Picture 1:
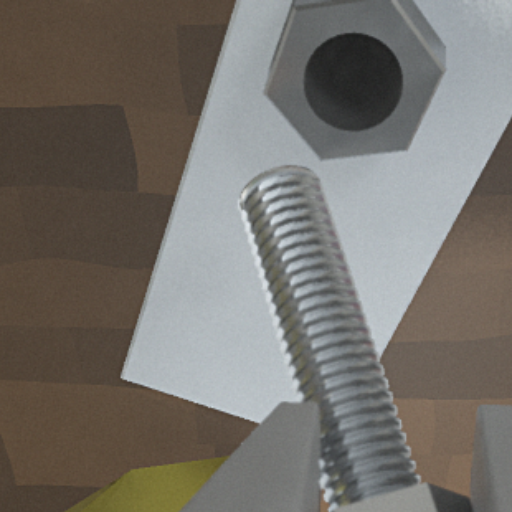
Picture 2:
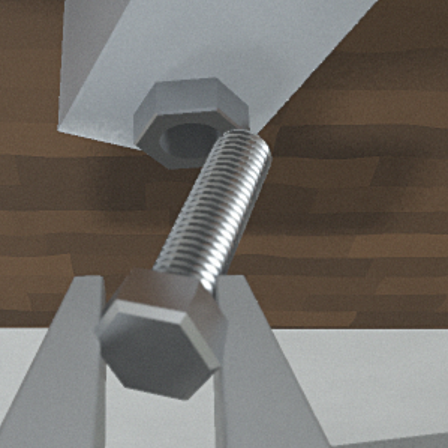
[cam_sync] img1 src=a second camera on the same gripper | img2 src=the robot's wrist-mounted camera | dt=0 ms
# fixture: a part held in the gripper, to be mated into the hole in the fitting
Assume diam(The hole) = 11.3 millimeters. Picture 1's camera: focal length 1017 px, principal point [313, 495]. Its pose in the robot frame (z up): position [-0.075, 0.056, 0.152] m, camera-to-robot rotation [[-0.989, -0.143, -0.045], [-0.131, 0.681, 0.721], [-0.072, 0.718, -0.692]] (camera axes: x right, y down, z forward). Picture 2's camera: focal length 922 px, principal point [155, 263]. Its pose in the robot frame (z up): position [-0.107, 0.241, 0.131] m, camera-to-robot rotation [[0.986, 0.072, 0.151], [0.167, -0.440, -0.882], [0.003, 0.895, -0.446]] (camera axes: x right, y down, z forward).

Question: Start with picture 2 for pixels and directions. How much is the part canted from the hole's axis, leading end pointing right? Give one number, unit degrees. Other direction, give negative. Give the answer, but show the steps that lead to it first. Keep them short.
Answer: Leading end at [243, 153]
30 mm back along its center line: [192, 265]
If it were straight, that would be at [252, 321]
The difference has a component of 57.4 px left
At about 6.85 px/mm, that's 57.4 / 6.85 = 8.4 mm
Its back end leans asin(8.4 / 30) = 16° that way, so its leading end points right
Answer: +16

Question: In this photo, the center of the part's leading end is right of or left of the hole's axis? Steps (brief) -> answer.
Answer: Leading end at [243, 153], hole at [191, 141]
Gap along the axis ≈ 8.4 mm
Pushed straight in, it lands at [240, 111]
Its miss has a component of 50.6 px right
Scale that way ≈ 5.77 px/mm
Offset = 50.6 / 5.77 = 8.8 mm
Answer: right

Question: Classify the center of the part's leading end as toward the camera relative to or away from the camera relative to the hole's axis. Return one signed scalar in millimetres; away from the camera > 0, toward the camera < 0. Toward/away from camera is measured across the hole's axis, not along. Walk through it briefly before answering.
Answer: Picture 2: leading end at [243, 153], hole at [191, 141]
Picture 1: leading end at [279, 192], hole at [353, 83]
Let g be the gap along the axis, d the offset away from picture 2's camera, and s the offset to the right in picture 2
s ≈ 8.8 mm
In picture 2 it looks 2.3 mm out along the axis: 0.83 g + 0.56 d - 0.02 s = 2.3
In picture 1 it looks 12.3 mm out along the axis: 0.41 g - 0.9 d + 0.17 s = 12.3
Solving: g = 8.5 mm, d = -8.1 mm
Answer: -8.1

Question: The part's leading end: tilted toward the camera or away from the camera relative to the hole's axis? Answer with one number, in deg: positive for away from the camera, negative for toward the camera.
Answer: +25
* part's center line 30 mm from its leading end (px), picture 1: [351, 422]
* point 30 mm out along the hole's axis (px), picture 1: [338, 225]
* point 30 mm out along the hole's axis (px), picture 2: [194, 295]
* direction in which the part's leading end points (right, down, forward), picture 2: [0.31, -0.61, 0.73]
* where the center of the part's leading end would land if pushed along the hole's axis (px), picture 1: [286, 156]
